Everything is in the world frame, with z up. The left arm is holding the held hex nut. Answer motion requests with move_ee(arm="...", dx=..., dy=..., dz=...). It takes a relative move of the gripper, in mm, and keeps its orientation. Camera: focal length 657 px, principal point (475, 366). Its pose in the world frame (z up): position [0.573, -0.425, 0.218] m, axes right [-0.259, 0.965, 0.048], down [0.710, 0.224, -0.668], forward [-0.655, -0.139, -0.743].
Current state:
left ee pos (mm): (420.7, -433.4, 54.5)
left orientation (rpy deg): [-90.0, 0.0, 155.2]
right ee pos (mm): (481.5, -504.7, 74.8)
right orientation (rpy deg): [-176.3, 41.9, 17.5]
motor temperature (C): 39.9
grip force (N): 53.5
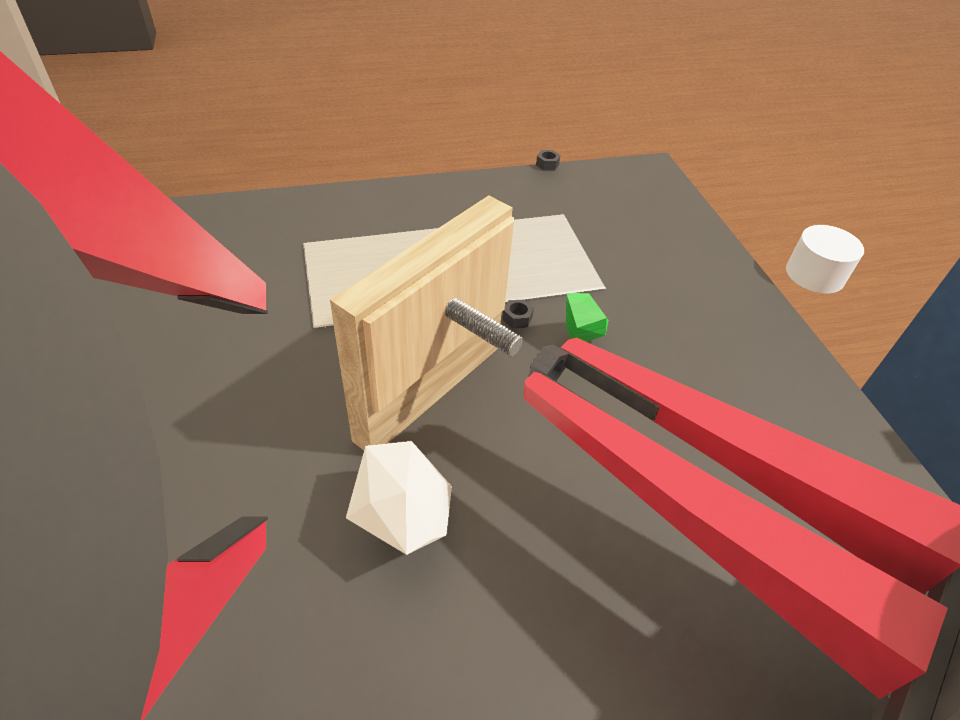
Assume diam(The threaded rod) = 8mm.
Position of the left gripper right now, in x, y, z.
(420.7, -433.4, 54.5)

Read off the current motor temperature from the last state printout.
39.9 C
